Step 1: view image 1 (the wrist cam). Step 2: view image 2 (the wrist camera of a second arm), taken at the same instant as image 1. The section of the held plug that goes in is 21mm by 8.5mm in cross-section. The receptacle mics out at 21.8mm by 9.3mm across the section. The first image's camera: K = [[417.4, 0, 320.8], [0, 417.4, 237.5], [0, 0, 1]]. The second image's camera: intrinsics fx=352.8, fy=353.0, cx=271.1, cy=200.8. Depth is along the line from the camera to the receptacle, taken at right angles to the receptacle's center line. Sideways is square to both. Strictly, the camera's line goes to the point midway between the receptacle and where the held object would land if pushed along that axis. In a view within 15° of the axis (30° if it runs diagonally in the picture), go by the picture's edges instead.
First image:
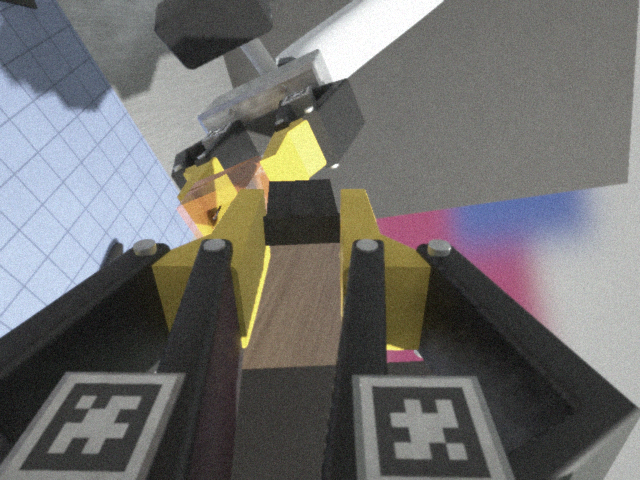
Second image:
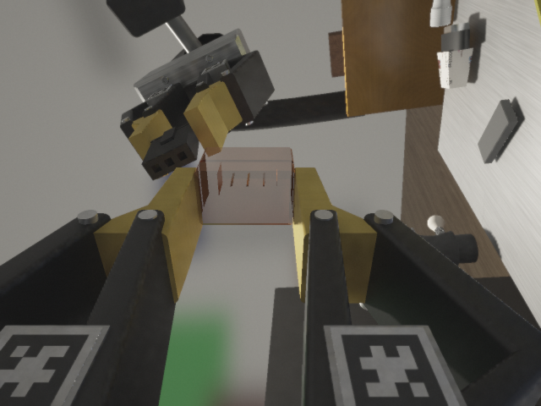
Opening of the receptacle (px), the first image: (226, 215)
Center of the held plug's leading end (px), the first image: (300, 191)
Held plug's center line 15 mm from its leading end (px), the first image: (301, 209)
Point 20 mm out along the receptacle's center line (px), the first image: (211, 243)
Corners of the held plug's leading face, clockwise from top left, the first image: (269, 180), (329, 178), (329, 200), (270, 203)
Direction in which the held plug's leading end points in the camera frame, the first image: [-0.07, -0.49, 0.87]
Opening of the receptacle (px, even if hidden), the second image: (249, 172)
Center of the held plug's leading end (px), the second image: (169, 162)
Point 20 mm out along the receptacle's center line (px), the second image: (251, 153)
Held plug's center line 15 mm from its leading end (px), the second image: (173, 149)
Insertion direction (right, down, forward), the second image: [0.00, 0.49, -0.87]
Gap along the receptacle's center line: 0.73 cm
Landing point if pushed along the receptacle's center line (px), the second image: (164, 169)
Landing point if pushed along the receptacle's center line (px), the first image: (301, 182)

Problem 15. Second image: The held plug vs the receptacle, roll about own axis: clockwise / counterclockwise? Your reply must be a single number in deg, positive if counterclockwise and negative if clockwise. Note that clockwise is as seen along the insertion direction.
-24

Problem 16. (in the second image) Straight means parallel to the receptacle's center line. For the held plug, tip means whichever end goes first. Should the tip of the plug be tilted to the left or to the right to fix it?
The tip should be tilted to the left.

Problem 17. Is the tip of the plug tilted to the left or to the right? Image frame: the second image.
The tip is tilted to the right.

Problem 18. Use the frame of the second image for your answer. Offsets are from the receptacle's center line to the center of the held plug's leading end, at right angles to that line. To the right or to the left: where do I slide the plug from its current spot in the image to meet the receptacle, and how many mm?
To the right, 31.1 mm

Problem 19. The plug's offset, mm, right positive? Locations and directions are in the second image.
-31.1 mm

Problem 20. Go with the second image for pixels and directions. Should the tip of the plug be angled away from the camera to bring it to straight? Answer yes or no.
yes
